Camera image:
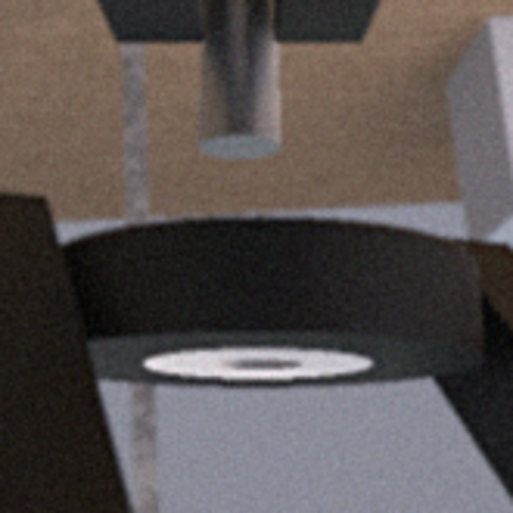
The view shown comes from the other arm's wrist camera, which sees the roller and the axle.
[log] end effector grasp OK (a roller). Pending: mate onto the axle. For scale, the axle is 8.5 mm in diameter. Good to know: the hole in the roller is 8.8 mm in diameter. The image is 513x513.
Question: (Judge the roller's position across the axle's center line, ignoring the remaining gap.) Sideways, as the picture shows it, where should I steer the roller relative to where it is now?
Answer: Further left

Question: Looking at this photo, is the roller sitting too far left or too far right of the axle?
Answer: It's sitting too far right.

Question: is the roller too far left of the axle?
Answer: no
